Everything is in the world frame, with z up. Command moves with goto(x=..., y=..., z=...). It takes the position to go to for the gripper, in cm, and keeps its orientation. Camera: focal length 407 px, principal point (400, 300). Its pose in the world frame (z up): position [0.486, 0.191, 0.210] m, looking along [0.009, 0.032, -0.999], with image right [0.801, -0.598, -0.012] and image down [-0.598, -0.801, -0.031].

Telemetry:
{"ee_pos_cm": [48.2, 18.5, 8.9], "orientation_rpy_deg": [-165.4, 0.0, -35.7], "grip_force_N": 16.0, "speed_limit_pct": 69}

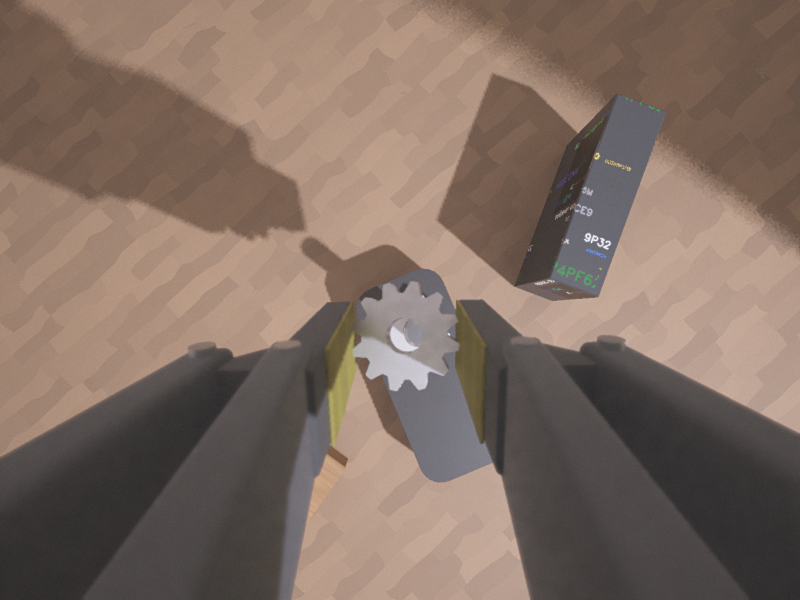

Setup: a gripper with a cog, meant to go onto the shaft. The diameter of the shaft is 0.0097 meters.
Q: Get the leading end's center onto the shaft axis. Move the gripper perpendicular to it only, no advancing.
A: goto(x=48.4, y=18.2, z=8.9)
